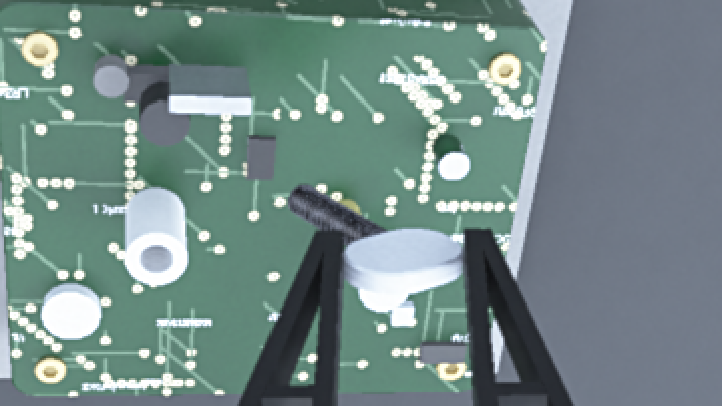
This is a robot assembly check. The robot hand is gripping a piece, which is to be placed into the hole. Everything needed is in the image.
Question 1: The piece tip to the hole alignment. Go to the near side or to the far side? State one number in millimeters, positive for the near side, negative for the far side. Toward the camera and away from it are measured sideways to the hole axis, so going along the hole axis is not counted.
-10.9
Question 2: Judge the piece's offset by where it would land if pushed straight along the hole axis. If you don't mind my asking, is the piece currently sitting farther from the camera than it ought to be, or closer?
closer
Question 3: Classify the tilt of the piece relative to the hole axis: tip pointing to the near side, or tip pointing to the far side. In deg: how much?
4 deg to the far side
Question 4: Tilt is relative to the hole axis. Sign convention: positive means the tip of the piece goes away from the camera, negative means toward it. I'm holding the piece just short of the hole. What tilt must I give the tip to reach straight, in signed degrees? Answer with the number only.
-4
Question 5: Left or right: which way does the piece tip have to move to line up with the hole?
left
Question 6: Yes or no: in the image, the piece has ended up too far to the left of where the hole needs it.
No
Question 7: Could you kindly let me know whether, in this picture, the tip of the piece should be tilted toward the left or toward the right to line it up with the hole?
The tip should be tilted toward the right.
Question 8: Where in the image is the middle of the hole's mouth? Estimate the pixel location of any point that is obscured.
(156, 259)
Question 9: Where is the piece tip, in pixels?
(300, 198)
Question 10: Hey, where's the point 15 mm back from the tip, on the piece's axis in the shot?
(377, 245)
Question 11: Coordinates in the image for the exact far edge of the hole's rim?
(158, 274)
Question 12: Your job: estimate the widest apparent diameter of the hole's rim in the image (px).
36
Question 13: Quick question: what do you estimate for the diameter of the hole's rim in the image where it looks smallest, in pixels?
29
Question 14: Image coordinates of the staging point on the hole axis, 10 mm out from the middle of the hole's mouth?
(157, 305)
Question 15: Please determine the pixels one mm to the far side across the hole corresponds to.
6.7
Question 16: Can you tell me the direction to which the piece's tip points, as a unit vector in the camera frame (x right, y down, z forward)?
[-0.62, -0.39, 0.68]
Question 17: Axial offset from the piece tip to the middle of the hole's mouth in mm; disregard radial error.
7.0 mm
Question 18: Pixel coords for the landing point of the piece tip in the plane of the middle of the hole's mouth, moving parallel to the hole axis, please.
(294, 169)
